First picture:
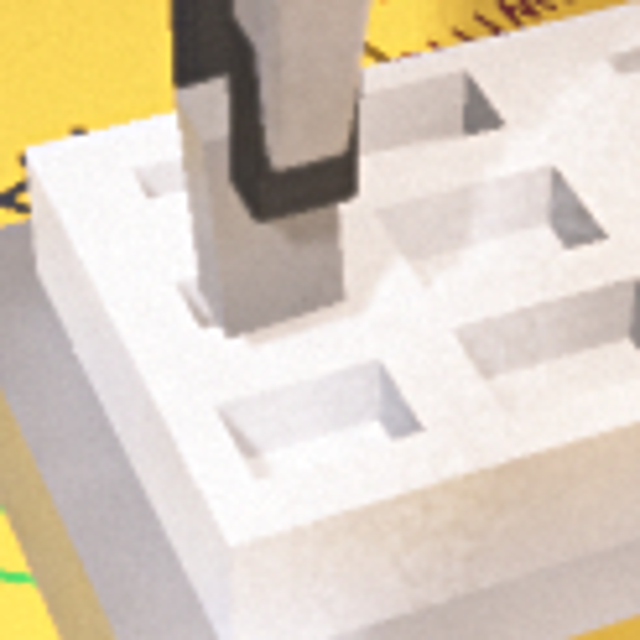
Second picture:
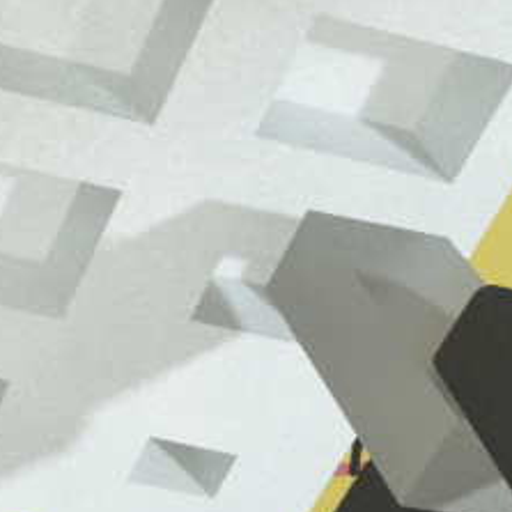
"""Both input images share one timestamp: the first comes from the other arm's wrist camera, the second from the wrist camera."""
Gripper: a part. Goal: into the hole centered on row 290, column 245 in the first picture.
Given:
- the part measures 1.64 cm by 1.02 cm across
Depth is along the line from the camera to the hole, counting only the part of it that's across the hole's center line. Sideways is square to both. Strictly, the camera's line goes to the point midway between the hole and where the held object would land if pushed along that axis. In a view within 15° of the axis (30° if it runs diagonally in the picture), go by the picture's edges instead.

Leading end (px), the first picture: [271, 295]
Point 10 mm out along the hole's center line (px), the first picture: [244, 234]
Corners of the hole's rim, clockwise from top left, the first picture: [173, 281], [288, 251], [317, 299], [200, 331]
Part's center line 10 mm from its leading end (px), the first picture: [266, 239]
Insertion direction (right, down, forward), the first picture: [-0.06, 0.72, 0.69]
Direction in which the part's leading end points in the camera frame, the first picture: [0.00, 0.69, 0.72]
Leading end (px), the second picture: [355, 263]
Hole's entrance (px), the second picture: [276, 299]
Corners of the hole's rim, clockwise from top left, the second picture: [228, 245], [365, 277], [322, 349], [189, 320]
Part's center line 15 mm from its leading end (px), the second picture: [418, 349]
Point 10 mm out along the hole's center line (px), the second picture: [303, 352]
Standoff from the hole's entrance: 9 mm
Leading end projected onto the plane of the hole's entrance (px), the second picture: [328, 217]
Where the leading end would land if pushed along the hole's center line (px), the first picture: [272, 346]

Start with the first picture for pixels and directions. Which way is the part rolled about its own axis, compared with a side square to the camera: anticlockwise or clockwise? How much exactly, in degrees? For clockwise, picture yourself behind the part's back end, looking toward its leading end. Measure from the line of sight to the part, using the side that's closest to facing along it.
Anticlockwise, 18°

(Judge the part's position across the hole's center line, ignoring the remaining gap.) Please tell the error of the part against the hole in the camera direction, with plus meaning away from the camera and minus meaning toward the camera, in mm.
-11 mm

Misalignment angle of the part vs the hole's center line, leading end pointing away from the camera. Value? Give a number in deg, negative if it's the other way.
2

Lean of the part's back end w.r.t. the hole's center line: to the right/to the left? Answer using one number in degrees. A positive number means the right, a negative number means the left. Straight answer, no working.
-3

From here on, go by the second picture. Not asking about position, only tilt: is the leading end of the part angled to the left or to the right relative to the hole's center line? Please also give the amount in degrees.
Left, 3°

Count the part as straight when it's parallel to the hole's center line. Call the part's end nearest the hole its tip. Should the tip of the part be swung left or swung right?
It should be swung right.
